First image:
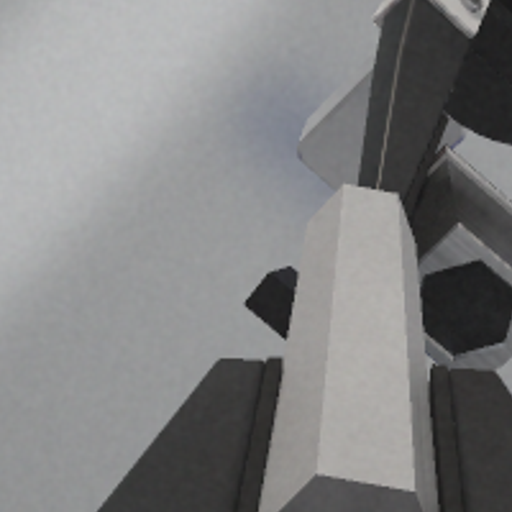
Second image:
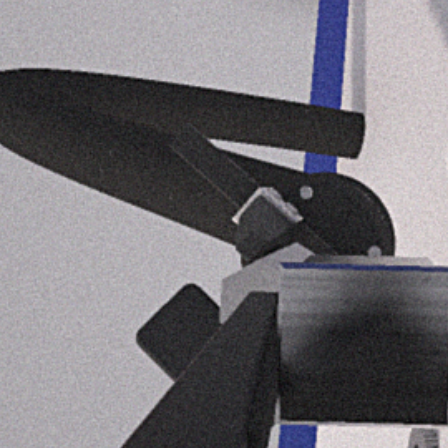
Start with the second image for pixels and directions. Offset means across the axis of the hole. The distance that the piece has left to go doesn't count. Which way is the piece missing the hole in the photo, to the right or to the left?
It's missing it to the left.
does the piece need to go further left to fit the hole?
no
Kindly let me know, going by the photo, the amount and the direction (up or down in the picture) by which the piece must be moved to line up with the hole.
Down, 0.7 mm
